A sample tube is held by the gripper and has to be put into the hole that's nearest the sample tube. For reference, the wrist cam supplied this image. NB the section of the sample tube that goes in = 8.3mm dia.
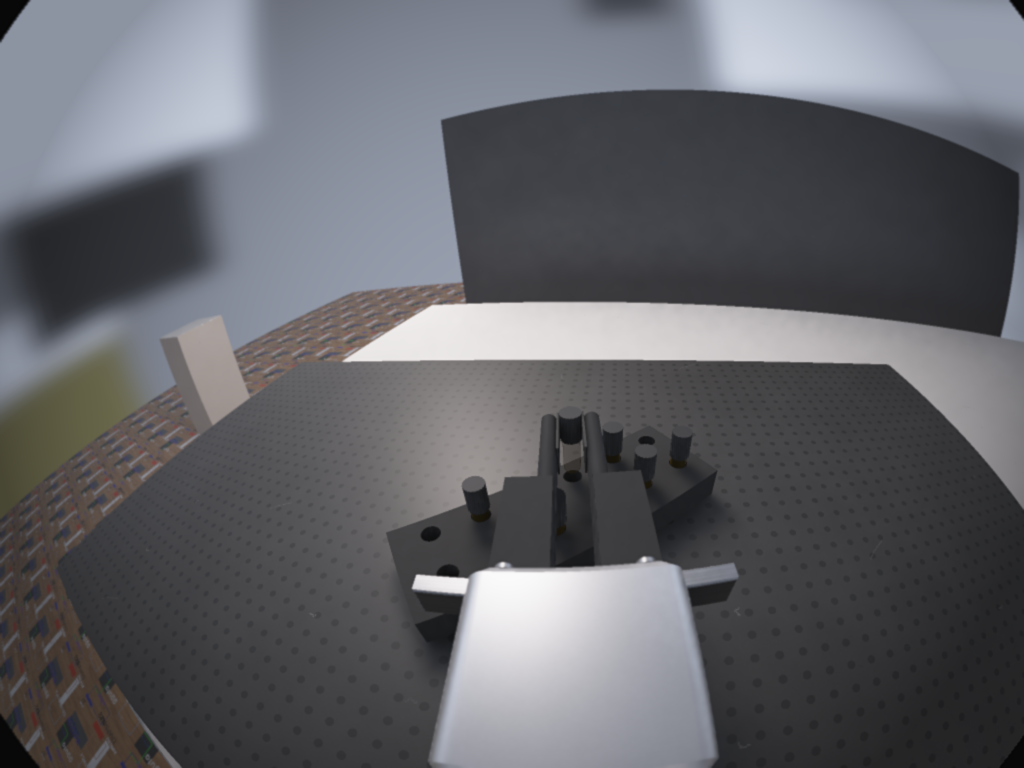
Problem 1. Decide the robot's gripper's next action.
It's lined up and straight, so push it straight in.
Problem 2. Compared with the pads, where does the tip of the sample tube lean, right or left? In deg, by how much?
0°
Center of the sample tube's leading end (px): (572, 471)
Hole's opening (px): (572, 476)
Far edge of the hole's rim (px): (572, 469)
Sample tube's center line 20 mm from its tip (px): (571, 438)
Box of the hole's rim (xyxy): [563, 469, 582, 482]
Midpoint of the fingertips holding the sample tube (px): (570, 424)
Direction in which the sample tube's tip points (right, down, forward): [0.10, 0.89, 0.44]
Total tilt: 0°
